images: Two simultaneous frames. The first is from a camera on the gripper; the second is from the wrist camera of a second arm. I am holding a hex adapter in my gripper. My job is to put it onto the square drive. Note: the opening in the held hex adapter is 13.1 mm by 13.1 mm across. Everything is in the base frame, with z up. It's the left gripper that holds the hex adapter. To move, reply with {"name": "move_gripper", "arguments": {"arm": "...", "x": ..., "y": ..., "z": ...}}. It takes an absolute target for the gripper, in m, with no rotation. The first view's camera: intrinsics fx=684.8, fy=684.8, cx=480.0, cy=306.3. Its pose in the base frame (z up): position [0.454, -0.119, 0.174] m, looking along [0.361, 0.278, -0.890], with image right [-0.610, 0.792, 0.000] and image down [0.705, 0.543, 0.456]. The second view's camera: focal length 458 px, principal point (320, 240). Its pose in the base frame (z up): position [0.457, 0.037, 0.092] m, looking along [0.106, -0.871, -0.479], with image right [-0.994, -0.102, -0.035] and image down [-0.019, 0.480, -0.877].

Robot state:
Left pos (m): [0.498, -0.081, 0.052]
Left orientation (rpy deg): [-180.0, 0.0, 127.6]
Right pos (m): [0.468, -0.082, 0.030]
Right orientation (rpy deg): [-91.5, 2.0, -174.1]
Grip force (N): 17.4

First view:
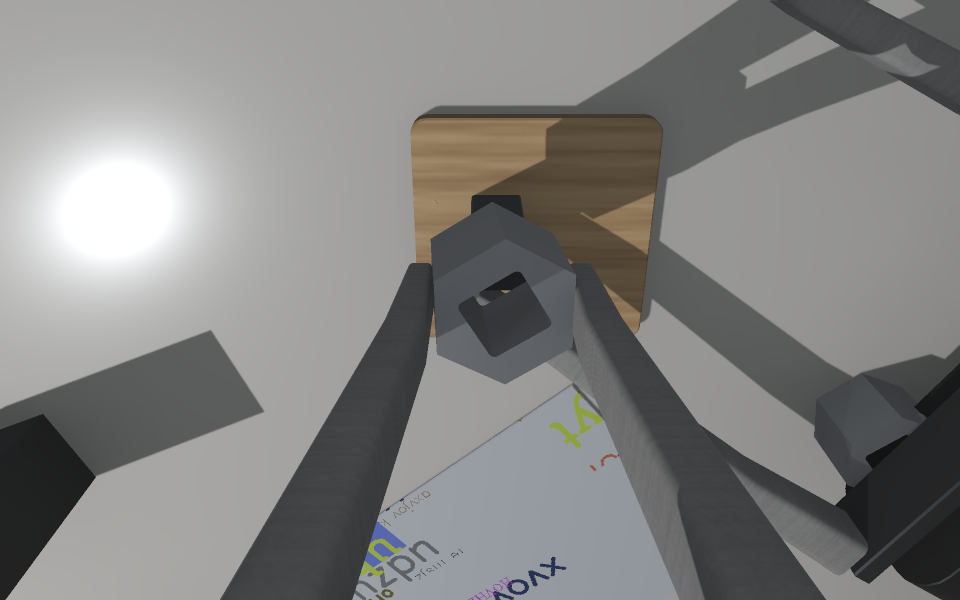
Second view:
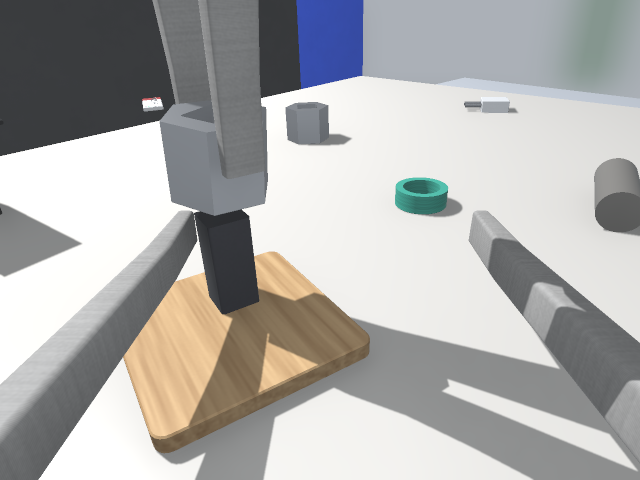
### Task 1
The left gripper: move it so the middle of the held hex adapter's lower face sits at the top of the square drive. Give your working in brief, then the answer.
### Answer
Now at [0.498, -0.081, 0.052]
Move by [0.000, 0.002, -0.006]
x: 0.498 + 0.000 = 0.498
y: -0.081 + 0.002 = -0.079
z: 0.052 - 0.006 = 0.046
So: {"name": "move_gripper", "arguments": {"arm": "left", "x": 0.498, "y": -0.079, "z": 0.046}}
